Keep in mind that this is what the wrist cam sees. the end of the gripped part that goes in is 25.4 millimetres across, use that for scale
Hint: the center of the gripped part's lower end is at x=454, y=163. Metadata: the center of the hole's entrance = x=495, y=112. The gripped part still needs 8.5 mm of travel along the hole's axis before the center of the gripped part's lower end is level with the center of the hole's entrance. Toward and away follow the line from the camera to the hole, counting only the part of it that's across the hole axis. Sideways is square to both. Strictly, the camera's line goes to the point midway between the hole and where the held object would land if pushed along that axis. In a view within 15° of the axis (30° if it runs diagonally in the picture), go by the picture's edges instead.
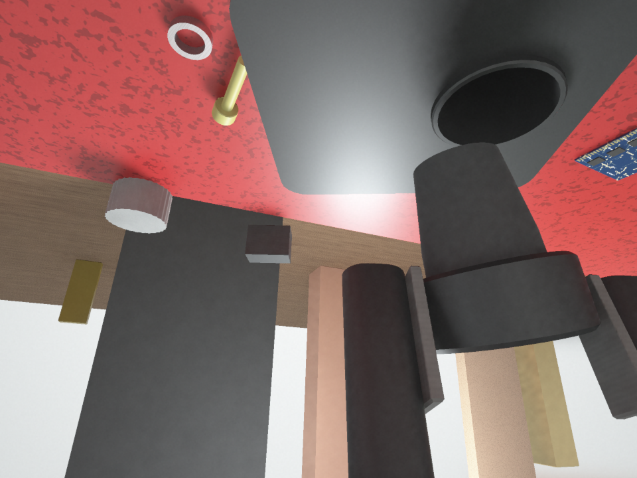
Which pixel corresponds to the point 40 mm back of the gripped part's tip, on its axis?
x=501, y=330

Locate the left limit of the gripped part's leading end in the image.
x=414, y=176

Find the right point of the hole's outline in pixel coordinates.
x=560, y=95

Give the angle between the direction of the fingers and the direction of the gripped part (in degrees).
24°

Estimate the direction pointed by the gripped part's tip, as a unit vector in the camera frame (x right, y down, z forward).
[-0.17, -0.95, 0.25]

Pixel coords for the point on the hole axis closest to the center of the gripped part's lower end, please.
x=501, y=142

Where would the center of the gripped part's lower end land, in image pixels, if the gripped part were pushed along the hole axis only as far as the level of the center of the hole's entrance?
x=450, y=135

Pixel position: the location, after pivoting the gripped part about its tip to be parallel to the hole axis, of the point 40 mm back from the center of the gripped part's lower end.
x=477, y=330

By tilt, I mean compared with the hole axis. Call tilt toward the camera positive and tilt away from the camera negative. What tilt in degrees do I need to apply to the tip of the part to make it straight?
-12°

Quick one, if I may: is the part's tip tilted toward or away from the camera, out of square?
Toward

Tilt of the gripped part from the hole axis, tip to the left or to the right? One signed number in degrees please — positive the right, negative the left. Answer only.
-6

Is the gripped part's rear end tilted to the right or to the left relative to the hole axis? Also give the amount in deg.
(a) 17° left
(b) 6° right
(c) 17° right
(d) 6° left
b

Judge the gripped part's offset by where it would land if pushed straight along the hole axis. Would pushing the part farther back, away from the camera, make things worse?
Yes

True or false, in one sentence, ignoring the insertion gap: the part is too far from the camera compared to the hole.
True, it is too far from the camera.
